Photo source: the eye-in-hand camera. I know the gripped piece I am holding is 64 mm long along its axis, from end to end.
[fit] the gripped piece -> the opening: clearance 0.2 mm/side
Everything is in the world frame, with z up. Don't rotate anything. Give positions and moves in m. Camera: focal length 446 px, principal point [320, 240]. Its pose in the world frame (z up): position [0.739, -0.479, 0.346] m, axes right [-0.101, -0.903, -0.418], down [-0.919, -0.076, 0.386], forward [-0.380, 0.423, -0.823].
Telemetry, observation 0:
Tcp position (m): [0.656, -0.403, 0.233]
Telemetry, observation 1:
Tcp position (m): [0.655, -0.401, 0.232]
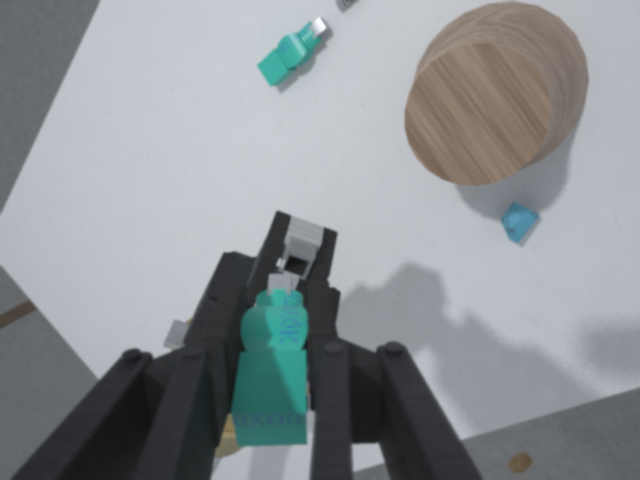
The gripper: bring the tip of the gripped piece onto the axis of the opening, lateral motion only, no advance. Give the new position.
[0.653, -0.405, 0.230]
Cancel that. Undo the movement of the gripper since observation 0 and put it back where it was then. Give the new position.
[0.656, -0.403, 0.233]
